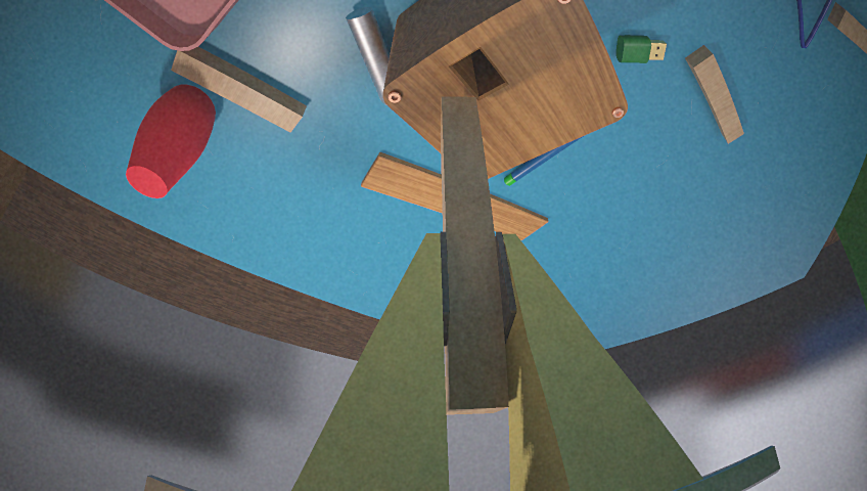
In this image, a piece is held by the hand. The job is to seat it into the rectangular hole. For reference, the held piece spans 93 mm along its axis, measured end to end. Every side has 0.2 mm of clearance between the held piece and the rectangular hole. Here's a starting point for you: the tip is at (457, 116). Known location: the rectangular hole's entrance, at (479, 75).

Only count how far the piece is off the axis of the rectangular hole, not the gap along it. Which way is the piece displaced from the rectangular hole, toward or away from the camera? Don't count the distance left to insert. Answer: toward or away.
away

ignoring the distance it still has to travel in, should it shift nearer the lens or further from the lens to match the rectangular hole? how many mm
nearer the lens, 7 mm

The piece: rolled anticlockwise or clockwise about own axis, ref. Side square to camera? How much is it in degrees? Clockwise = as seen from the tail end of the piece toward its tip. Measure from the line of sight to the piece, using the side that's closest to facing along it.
Clockwise, 7°

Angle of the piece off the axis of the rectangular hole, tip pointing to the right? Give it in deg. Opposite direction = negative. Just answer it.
0

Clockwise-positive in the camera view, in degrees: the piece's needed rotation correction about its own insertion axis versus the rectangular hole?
-38°

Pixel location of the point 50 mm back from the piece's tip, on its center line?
(466, 238)

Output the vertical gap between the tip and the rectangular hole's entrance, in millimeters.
14 mm

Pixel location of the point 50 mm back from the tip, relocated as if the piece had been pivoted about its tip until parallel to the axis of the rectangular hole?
(466, 238)

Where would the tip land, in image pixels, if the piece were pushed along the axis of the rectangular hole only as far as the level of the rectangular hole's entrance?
(455, 93)

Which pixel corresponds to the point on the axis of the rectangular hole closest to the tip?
(483, 96)
